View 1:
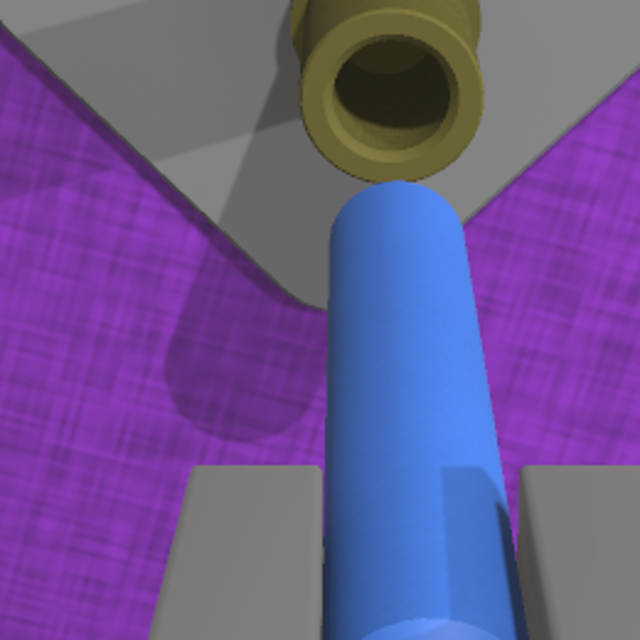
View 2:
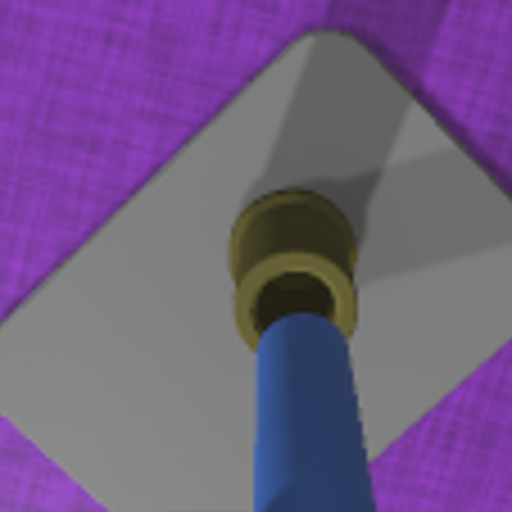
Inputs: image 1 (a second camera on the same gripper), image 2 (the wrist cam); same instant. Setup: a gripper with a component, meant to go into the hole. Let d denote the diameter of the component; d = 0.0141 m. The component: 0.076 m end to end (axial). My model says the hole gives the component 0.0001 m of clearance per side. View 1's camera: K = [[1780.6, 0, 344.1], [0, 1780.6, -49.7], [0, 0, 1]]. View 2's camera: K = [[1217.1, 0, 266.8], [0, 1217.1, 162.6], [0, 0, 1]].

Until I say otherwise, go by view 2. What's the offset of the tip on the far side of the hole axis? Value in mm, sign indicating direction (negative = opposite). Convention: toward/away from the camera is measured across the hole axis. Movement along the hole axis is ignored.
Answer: -5
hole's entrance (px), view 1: [391, 98]
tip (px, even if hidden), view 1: [396, 240]
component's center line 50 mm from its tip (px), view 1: [414, 500]
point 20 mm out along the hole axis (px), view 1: [396, 158]
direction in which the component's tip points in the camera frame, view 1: [0.00, -0.25, 0.97]
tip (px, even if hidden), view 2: [302, 354]
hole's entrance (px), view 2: [296, 310]
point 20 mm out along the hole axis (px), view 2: [299, 353]
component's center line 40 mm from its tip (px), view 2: [312, 479]
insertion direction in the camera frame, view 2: [0.00, -0.23, 0.97]
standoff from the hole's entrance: 32 mm
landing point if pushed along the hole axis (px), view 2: [297, 286]
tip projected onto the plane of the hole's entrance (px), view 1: [389, 134]
